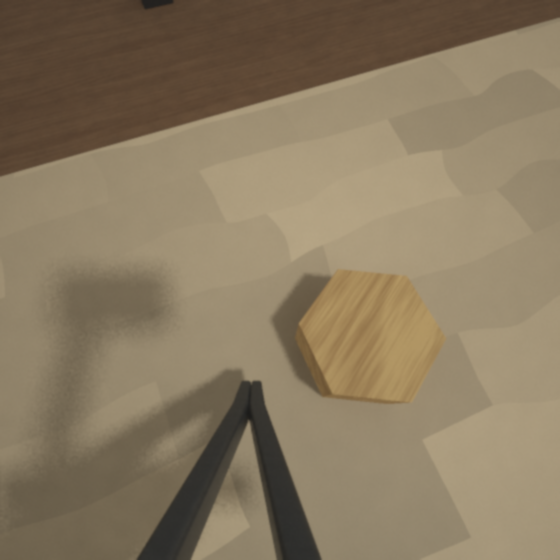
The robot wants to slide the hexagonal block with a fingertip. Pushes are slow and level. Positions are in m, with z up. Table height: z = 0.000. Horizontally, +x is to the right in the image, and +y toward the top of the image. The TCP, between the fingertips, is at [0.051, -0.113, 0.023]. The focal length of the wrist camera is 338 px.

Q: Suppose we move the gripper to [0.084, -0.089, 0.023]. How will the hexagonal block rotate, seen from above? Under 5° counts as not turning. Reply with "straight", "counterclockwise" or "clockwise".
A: clockwise

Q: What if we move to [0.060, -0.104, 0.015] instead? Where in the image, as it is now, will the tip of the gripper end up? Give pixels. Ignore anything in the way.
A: [273, 371]
